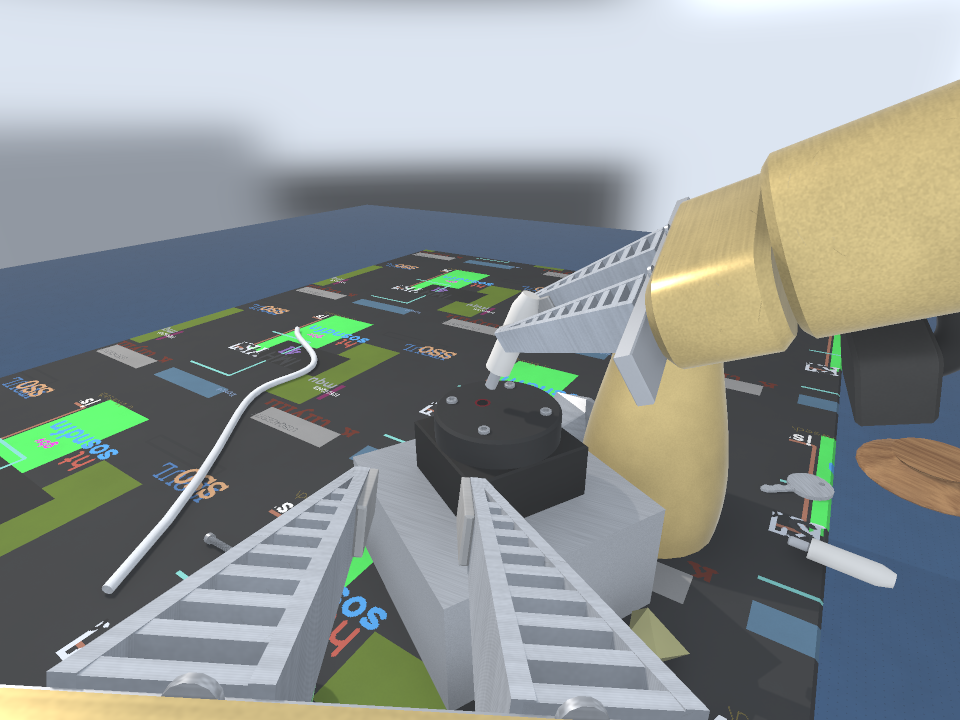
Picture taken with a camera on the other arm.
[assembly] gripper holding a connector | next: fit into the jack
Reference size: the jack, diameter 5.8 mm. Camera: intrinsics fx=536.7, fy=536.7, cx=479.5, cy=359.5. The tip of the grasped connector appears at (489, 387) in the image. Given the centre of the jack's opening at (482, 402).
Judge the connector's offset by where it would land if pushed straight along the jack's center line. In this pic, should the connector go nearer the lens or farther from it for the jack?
Farther
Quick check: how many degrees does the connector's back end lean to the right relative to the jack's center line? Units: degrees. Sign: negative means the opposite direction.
+21
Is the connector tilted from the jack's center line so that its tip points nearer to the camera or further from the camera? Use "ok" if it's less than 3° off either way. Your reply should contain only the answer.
Further
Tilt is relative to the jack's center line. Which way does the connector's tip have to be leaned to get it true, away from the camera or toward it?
Toward
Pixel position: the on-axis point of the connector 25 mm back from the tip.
(508, 344)
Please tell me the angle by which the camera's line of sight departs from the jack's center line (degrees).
61°
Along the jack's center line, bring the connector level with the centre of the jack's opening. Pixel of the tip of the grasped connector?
(489, 405)
